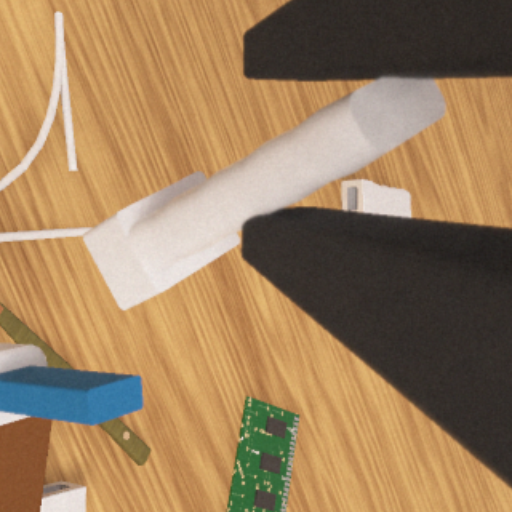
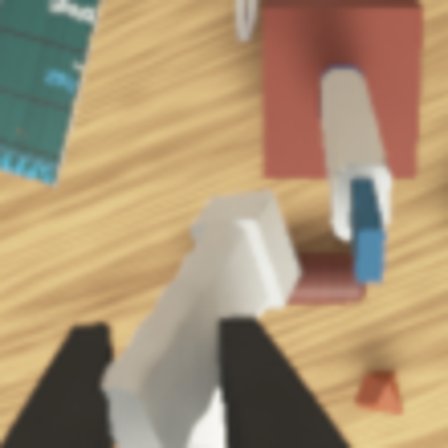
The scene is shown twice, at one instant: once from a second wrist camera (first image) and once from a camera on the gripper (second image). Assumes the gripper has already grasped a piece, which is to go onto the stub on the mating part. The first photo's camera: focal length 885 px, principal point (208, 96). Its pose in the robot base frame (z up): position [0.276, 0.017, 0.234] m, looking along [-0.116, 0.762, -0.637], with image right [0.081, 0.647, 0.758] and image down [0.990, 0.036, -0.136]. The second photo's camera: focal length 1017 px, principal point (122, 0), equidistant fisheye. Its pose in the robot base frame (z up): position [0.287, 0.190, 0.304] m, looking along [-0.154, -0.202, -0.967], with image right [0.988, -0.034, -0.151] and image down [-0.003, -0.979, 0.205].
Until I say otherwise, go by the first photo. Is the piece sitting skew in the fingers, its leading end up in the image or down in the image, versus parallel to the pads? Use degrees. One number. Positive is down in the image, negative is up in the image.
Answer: 25
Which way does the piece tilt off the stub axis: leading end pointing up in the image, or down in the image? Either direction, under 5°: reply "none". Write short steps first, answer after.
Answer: Leading end at (144, 249)
50 mm back along its center line: (387, 112)
If it were straight, that would be at (457, 237)
The difference has a component of 113.4 px up in the image
At about 8.81 px/mm, that's 113.4 / 8.81 = 12.9 mm
Its rear end leans asin(12.9 / 50) = 15° that way, so its leading end points down in the image
Answer: down
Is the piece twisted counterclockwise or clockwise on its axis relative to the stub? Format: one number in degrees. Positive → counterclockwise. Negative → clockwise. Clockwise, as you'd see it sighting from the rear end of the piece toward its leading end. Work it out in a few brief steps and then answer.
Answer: Across its leading end, its midline runs from (124, 212) to (164, 285)
Matched to the stub, that would run from (134, 209) to (155, 289)
So it's rolled about 17° counterclockwise
Answer: 17
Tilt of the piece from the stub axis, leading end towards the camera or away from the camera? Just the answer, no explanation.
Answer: away
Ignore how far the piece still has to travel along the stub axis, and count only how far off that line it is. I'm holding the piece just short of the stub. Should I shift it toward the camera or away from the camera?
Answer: I should shift it toward the camera.
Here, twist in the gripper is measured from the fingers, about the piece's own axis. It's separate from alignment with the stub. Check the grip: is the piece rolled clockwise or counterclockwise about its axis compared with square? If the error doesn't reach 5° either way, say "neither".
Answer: counterclockwise
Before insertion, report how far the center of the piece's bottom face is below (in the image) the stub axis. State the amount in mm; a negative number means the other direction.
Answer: -21.6
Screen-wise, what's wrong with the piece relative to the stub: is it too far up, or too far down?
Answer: It's too far up on the screen.
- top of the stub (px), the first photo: (116, 399)
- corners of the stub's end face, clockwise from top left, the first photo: (87, 390), (141, 374), (143, 408), (89, 426)
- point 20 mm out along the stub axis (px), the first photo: (222, 412)
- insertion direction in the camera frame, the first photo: [-0.76, 0.14, 0.64]
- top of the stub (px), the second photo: (371, 257)
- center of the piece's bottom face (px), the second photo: (255, 236)
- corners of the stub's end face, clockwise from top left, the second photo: (359, 230), (386, 230), (382, 283), (356, 283)
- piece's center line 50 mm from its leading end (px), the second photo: (139, 424)
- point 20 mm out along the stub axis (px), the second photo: (380, 310)
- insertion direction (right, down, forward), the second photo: [0.15, -0.21, 0.97]
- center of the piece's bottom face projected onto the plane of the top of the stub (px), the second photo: (256, 230)
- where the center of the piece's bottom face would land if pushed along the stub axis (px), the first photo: (132, 249)
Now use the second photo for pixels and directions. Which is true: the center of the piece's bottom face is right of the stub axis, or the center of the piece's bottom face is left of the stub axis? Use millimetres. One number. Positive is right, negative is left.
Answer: -20.5
